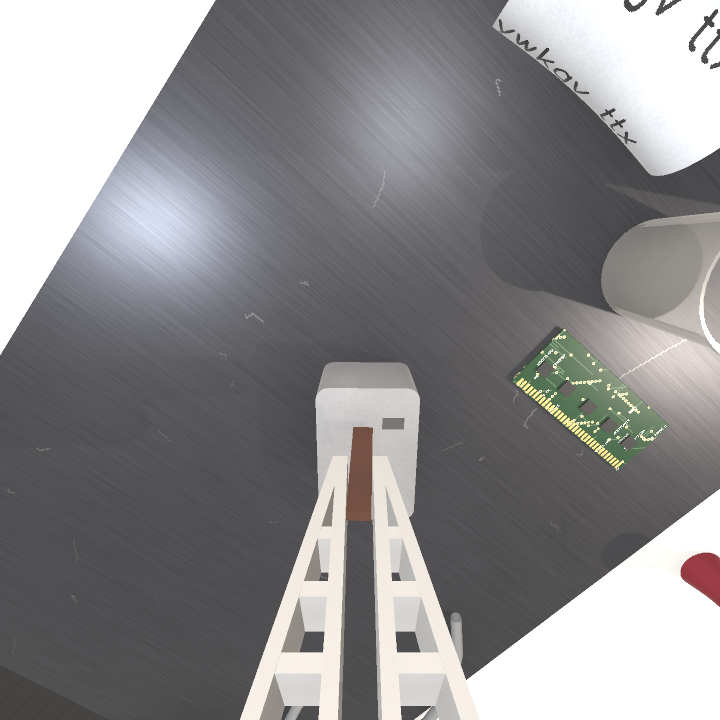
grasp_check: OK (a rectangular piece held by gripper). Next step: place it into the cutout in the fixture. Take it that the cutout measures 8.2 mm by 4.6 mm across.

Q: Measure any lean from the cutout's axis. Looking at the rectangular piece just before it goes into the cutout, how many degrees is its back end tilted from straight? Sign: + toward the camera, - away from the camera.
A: -9.9°
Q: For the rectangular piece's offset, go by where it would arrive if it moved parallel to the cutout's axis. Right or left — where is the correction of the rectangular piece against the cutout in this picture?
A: Right
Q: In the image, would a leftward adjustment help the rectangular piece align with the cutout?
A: No
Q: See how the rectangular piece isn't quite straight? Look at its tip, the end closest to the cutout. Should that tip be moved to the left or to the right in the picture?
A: Left
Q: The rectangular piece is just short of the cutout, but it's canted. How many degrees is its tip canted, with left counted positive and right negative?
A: -3.2°
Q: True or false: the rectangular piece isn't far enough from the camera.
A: False
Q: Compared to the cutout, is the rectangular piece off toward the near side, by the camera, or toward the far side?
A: Toward the far side, 0.6 mm.
